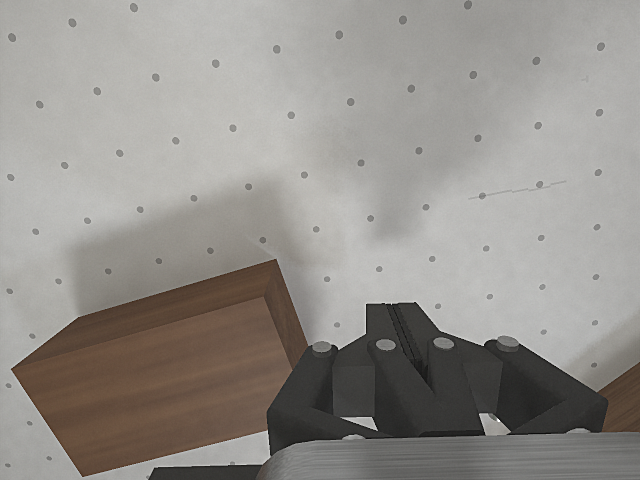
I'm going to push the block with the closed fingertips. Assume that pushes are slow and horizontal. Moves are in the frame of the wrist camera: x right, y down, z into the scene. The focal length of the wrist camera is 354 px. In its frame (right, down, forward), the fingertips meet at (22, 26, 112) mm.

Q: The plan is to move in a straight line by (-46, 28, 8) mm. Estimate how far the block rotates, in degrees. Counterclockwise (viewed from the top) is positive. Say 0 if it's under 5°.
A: -19

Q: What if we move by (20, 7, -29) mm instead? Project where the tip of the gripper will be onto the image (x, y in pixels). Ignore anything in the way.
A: (498, 382)

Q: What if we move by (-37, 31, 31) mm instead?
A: (283, 383)
